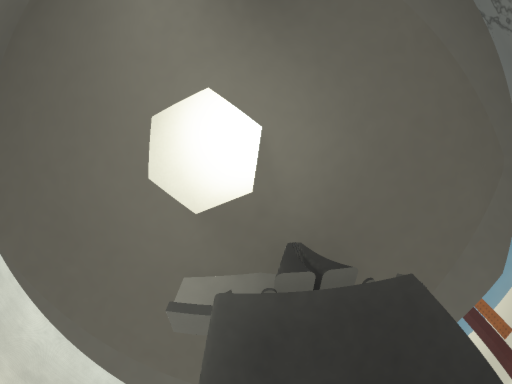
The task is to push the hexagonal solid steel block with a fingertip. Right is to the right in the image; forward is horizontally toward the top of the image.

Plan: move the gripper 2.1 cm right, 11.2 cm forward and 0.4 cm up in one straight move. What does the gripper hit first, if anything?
Nothing

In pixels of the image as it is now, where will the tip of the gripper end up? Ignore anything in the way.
(343, 37)
